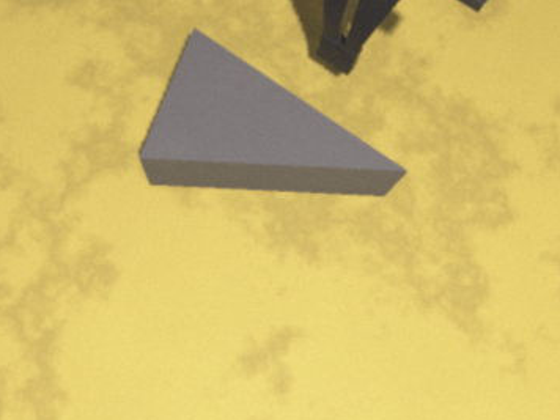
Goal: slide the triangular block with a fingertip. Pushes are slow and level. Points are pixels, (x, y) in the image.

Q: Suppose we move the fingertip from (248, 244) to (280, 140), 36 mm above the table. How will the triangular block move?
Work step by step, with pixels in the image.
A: In the image, it goes mostly up.
The center of mass is at (244, 133). Projected to the push's height, it's at (245, 122).
The push's line passes right of the center of mass.
Pushing up, right of the center of mass, turns it counterclockwise.
Answer: It slides, and turns counterclockwise by about 20° (seen from above).
